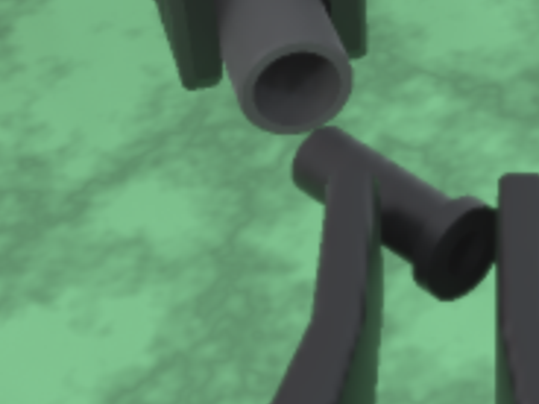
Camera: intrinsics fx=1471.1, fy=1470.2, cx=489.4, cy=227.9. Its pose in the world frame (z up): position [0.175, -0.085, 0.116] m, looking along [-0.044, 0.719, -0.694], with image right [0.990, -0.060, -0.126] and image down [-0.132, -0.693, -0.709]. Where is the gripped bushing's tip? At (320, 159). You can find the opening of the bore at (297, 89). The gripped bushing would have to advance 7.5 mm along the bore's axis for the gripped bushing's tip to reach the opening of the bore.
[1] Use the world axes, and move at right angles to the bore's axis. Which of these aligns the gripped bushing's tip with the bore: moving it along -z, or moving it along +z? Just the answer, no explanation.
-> +z
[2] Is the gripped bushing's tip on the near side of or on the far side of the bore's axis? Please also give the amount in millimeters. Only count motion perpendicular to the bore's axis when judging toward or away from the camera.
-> far side, 3 mm
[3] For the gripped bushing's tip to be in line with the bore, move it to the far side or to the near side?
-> near side
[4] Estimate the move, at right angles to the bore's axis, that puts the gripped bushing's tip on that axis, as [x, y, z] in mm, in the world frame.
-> [0.3, 0.1, 2.8]
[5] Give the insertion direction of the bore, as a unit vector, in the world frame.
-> [-0.27, 0.96, 0.00]
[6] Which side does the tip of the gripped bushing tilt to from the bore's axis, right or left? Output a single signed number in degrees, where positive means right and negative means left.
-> -26
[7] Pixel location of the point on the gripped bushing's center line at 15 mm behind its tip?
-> (431, 231)
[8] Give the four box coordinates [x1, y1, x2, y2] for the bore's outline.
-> [252, 51, 340, 125]
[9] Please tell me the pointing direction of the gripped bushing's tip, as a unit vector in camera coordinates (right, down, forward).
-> [-0.71, -0.44, 0.55]
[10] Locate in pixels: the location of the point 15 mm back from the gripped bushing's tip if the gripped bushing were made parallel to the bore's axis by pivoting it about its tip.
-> (363, 264)
